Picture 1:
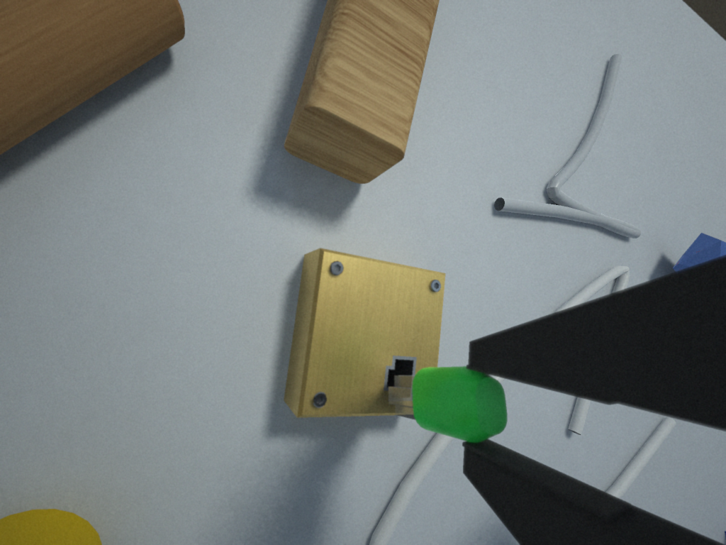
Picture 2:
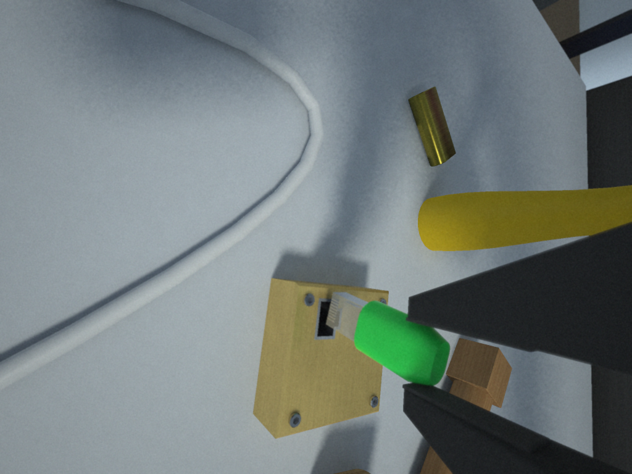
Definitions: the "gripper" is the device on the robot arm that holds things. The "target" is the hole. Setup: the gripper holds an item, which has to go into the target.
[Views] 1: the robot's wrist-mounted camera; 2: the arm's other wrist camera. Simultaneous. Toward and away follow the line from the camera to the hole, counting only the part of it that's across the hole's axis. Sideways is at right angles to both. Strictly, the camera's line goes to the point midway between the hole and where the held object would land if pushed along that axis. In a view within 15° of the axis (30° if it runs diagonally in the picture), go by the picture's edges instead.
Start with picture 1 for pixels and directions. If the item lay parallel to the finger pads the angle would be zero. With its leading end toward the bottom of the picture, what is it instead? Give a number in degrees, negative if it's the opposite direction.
12

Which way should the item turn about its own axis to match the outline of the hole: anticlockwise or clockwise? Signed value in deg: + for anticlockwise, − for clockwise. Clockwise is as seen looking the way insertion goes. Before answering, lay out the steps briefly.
Across its leading end, its midline runs from (403, 375) to (404, 414)
Matched to the hole, that would run from (403, 375) to (403, 414)
So it's rolled about 2° anticlockwise
=> -2

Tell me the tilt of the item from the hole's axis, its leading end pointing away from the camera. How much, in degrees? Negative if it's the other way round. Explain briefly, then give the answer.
If it were straight, the item would be seen about 36° from end-on
It's seen about 28° from end-on
Its back end leans 36 - 28 = 8° nearer to the camera, so its leading end points further from the camera
=> 8

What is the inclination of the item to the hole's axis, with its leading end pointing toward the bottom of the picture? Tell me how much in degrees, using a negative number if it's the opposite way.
9
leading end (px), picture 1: (403, 394)
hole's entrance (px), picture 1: (402, 378)
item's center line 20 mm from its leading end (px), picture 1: (439, 399)
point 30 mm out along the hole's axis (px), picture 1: (468, 405)
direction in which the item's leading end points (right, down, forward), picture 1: [-0.37, 0.27, 0.89]
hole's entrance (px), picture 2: (326, 318)
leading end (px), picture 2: (335, 307)
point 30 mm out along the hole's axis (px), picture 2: (393, 339)
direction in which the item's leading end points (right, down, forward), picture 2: [-0.62, -0.17, 0.76]
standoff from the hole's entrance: 3.0 mm
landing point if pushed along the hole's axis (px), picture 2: (330, 306)
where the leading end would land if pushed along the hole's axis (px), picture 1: (398, 392)

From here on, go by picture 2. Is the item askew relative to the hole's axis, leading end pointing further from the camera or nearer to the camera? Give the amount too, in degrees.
7° nearer

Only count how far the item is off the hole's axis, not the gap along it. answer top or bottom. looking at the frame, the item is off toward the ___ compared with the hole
top

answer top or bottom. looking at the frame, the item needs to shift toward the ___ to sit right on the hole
bottom
